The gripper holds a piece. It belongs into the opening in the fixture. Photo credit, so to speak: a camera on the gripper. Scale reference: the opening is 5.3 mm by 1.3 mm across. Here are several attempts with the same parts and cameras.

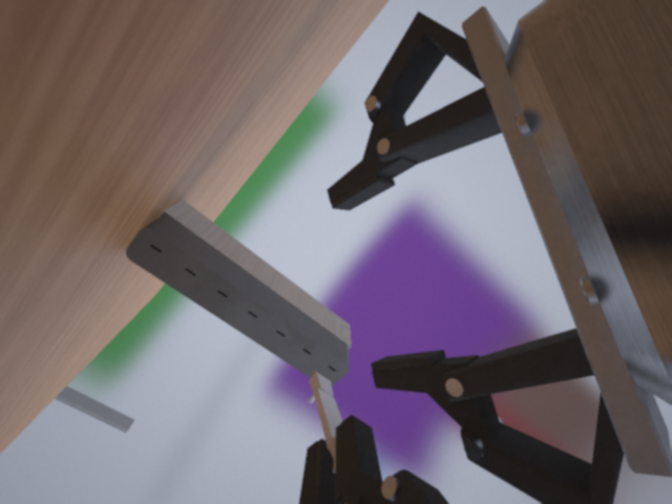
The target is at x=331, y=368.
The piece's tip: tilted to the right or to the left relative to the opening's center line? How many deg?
Left, 12 degrees
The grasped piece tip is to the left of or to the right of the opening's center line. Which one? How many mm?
Left, 7 mm
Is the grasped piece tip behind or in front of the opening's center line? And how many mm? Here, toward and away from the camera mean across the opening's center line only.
In front, 7 mm
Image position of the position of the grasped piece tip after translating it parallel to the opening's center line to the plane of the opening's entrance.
x=318, y=357

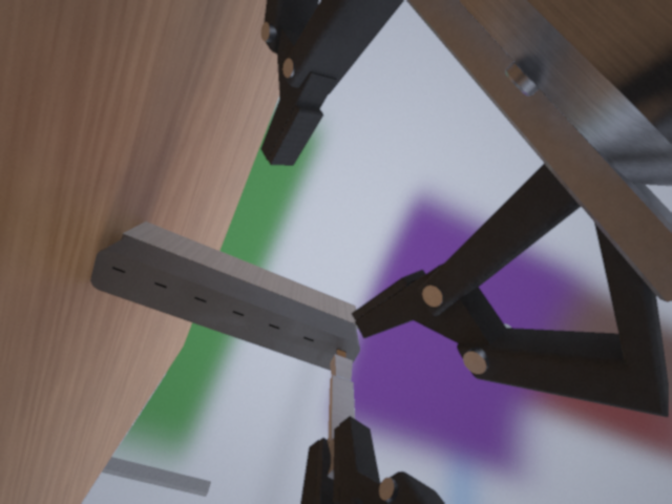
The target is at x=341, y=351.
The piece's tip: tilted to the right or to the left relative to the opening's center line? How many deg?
Right, 3 degrees
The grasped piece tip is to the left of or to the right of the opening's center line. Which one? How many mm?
0 mm
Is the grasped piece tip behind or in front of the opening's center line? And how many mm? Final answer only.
0 mm
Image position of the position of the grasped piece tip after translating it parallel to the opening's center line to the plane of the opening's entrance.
x=341, y=351

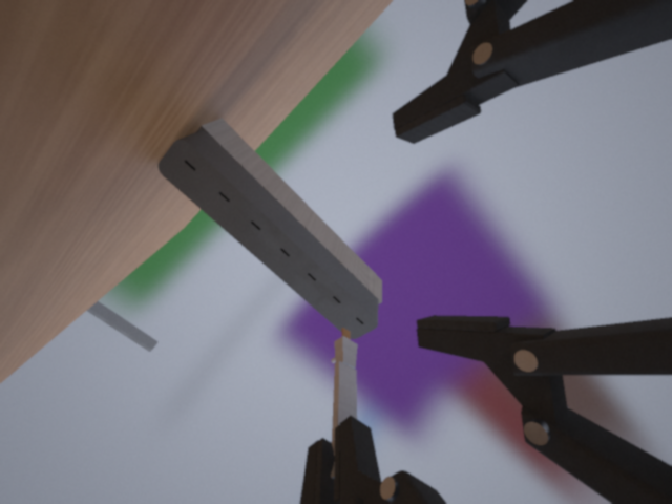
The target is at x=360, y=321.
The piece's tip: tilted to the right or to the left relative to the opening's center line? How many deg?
Left, 6 degrees
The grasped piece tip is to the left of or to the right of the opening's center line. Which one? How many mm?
Left, 6 mm
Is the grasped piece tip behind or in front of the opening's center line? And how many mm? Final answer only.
In front, 6 mm
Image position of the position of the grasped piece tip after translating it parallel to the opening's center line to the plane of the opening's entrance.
x=348, y=311

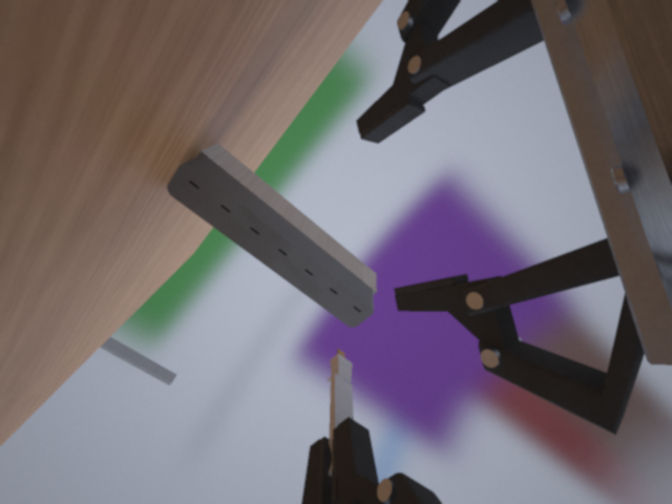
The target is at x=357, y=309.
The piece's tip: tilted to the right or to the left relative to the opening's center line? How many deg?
Left, 5 degrees
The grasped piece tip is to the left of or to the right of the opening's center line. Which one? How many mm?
Left, 6 mm
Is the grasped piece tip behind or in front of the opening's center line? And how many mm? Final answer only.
Behind, 4 mm
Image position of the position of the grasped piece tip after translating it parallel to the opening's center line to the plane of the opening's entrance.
x=345, y=313

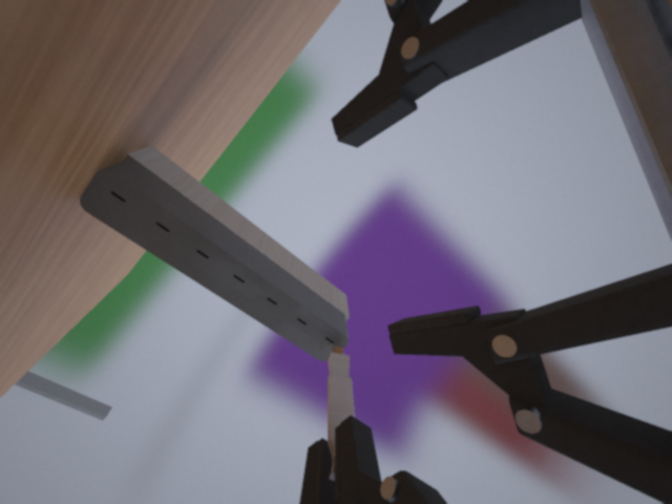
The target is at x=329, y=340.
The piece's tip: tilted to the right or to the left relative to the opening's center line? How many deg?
Right, 2 degrees
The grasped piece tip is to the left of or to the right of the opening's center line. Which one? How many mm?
Right, 4 mm
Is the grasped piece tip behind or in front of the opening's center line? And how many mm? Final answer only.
Behind, 4 mm
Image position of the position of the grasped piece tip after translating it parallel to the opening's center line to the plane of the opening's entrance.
x=338, y=346

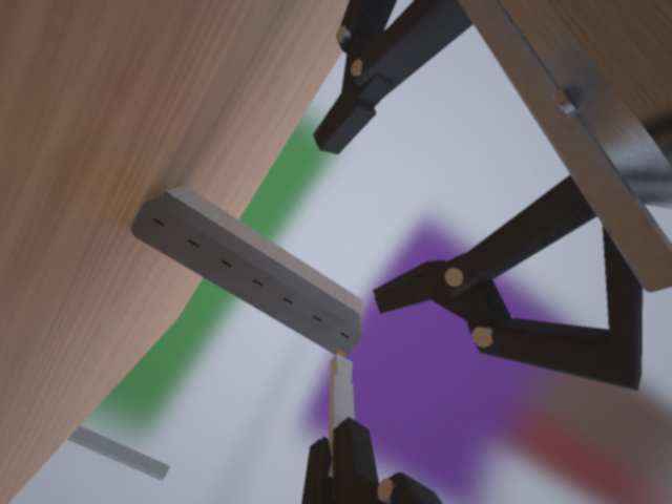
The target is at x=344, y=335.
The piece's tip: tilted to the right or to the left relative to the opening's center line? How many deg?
0 degrees
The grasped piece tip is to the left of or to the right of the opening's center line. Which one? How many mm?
Left, 2 mm
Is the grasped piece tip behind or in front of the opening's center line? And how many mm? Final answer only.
Behind, 1 mm
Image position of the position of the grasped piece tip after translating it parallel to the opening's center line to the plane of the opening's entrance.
x=341, y=337

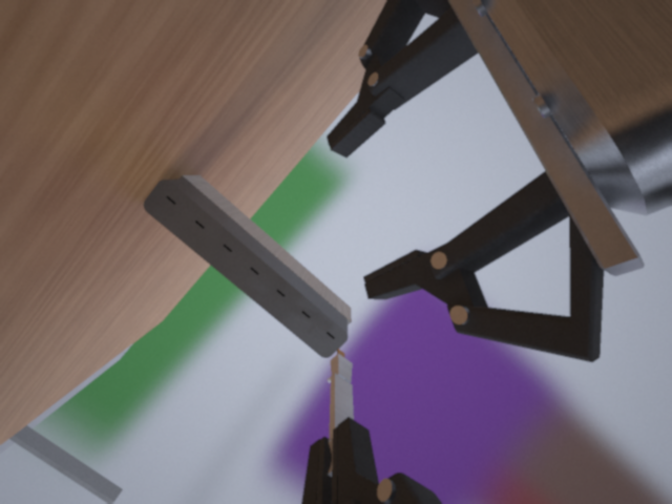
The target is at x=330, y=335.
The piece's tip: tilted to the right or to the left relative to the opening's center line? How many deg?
Left, 3 degrees
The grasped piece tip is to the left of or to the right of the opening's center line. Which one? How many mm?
Right, 6 mm
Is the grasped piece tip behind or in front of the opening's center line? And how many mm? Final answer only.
0 mm
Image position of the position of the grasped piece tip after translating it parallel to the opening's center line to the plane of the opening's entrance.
x=341, y=337

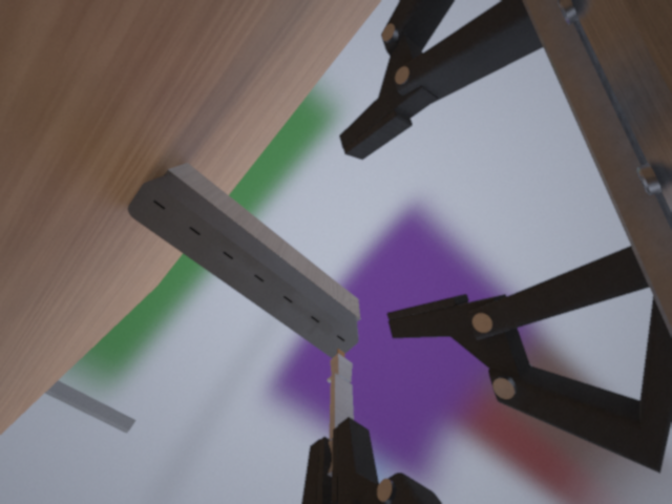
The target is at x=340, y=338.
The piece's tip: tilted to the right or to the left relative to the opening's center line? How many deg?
0 degrees
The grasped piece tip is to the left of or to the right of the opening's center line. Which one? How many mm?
0 mm
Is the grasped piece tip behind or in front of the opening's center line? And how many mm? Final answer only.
0 mm
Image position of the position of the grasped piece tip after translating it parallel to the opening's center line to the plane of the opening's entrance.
x=340, y=338
